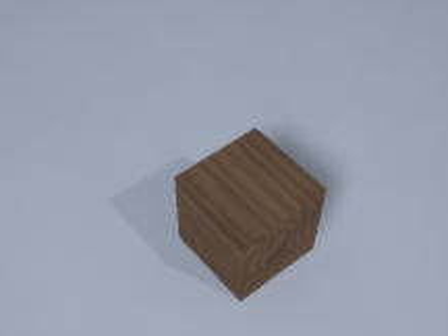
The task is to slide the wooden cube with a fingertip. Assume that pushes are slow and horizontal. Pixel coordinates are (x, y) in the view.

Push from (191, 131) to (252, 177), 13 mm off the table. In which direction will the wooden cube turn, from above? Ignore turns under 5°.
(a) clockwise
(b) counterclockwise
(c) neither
a

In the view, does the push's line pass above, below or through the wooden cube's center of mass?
Above it

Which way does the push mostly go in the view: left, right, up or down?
right
